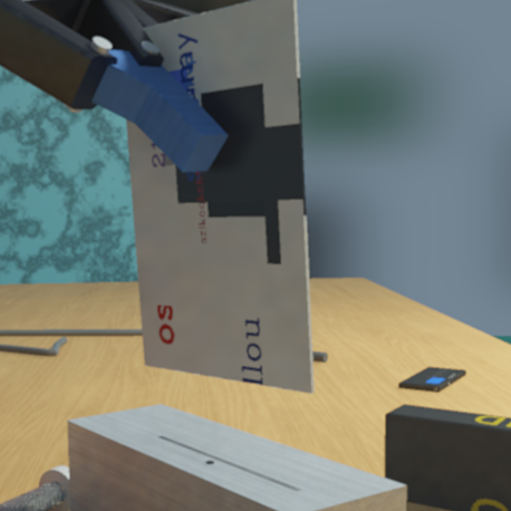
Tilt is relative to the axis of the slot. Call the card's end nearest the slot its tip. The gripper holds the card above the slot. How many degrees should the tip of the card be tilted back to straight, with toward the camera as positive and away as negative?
+2°

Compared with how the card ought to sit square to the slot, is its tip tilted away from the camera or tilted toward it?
Away from the camera

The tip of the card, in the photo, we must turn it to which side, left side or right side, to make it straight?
left

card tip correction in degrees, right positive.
-3

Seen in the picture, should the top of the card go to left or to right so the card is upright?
right
